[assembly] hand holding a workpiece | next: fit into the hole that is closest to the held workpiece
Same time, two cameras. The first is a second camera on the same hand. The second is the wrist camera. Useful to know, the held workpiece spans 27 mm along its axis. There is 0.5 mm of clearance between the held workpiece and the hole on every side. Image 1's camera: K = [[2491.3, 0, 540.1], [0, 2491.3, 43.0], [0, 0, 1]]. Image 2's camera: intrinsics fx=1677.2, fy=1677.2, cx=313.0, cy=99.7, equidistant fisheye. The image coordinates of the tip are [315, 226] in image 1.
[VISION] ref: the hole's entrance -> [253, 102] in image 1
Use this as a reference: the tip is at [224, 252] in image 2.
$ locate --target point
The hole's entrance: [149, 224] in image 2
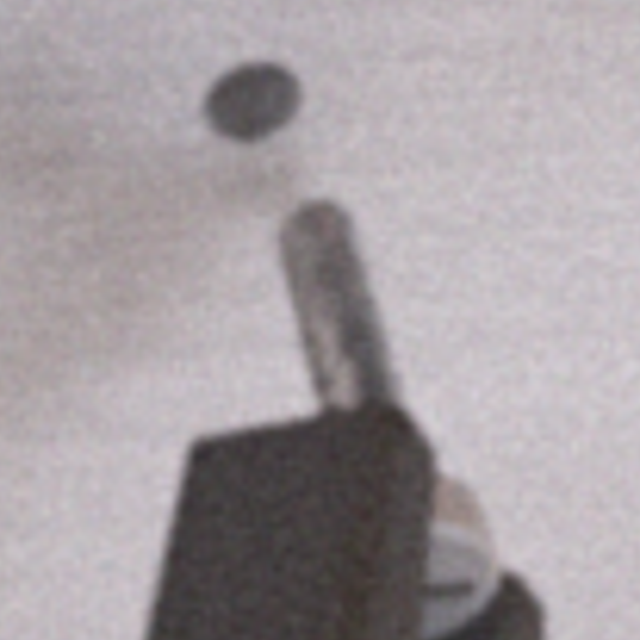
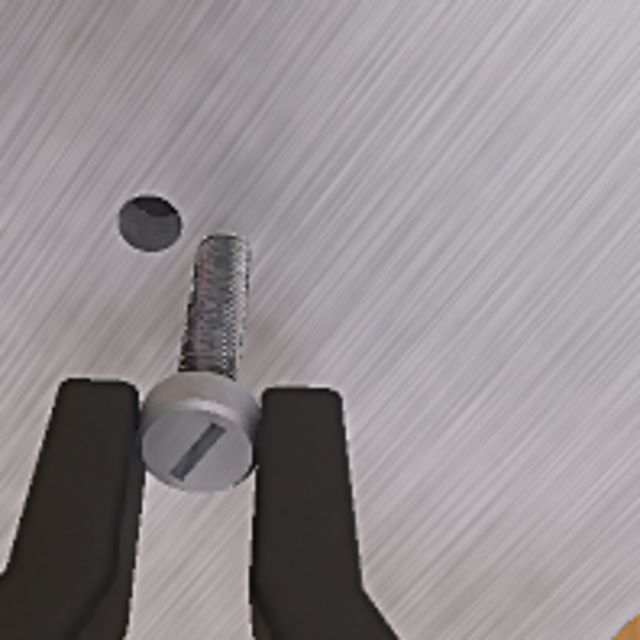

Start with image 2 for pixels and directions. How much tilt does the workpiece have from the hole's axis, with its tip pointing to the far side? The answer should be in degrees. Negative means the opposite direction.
-4

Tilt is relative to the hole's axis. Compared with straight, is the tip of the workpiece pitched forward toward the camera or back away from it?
The tip is pitched forward toward the camera.

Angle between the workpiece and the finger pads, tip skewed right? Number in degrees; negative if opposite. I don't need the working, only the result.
0
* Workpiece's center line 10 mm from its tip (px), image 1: [347, 349]
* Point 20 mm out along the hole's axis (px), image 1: [340, 337]
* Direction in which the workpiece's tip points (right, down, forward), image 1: [-0.25, -0.63, 0.74]
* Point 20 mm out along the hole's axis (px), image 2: [119, 342]
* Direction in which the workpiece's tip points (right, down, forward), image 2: [0.03, -0.48, 0.88]
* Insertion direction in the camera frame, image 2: [0.04, -0.42, 0.91]
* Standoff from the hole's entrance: 4.1 mm
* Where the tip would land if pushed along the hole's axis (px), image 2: [228, 230]
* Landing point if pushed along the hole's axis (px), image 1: [298, 182]

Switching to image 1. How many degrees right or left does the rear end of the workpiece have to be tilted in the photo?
4° right.

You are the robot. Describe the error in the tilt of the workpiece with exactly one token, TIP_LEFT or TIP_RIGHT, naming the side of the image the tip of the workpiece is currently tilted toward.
TIP_RIGHT

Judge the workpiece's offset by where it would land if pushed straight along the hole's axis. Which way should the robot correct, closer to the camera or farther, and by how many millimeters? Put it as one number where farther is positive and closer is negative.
-7.2 mm

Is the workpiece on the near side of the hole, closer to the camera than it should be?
No
